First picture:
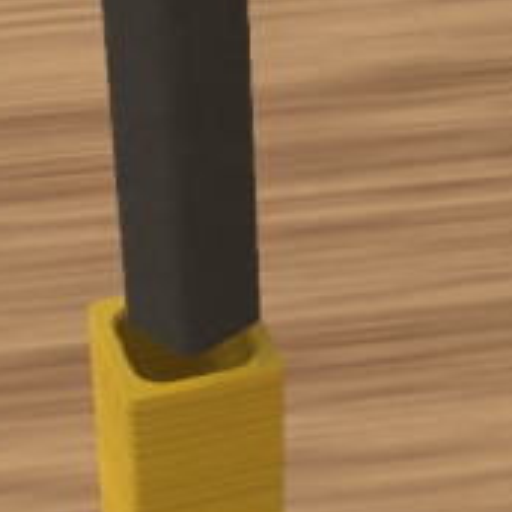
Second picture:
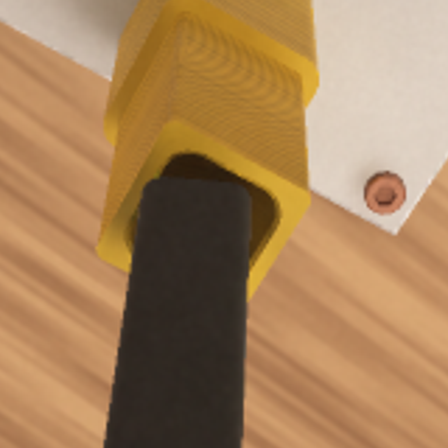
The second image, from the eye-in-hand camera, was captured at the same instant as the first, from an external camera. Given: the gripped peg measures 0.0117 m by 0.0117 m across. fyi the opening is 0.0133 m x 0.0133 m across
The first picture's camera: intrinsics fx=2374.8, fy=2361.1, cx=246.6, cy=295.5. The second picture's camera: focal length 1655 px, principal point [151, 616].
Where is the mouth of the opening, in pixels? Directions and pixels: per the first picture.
[184, 335]
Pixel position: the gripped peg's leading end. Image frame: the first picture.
[193, 315]
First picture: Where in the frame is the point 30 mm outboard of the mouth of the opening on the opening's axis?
[176, 107]
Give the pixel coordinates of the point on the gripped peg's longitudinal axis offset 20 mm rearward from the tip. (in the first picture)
[184, 161]
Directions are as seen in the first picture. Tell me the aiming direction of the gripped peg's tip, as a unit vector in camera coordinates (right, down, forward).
[0.03, 0.81, 0.59]
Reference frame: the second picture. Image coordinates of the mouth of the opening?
[202, 225]
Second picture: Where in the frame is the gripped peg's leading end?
[193, 230]
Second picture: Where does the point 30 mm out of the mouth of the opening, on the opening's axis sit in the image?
[194, 358]
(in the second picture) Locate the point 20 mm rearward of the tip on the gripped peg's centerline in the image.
[184, 324]
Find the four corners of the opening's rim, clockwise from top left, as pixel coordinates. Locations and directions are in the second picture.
[178, 145], [286, 203], [225, 302], [119, 247]
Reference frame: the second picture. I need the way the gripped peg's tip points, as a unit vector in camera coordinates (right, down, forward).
[0.06, -0.64, 0.77]
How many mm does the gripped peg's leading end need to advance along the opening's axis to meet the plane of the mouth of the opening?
2.5 mm
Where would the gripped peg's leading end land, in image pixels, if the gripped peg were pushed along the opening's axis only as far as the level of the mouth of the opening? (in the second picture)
[194, 220]
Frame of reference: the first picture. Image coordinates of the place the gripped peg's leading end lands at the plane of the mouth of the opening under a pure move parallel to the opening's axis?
[194, 333]
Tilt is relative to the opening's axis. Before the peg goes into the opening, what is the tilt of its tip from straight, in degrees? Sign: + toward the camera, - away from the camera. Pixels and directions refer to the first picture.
+2°
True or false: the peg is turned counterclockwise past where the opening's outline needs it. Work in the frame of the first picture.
True
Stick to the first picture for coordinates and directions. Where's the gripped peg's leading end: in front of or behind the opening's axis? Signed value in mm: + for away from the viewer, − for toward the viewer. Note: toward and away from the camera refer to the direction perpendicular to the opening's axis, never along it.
0.2
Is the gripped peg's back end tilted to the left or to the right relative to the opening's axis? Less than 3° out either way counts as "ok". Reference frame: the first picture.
ok
